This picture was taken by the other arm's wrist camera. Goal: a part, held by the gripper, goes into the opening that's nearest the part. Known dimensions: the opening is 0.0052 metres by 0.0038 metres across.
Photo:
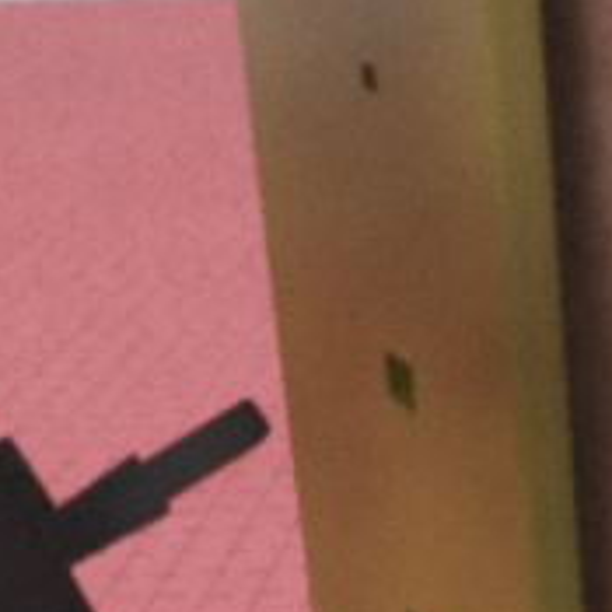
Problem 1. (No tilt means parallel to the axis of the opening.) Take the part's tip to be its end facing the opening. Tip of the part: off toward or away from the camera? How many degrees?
Toward, 8°
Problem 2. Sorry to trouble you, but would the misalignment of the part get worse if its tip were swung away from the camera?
No
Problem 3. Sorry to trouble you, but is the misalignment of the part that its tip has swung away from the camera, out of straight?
No
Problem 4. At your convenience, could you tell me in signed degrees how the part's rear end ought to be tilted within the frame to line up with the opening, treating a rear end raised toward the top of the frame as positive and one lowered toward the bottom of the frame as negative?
+19°
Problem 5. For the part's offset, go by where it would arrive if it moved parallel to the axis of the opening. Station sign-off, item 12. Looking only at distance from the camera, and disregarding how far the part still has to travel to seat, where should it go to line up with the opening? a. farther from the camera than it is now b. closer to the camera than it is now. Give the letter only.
b
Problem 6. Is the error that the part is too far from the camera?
Yes
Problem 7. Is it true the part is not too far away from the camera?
No
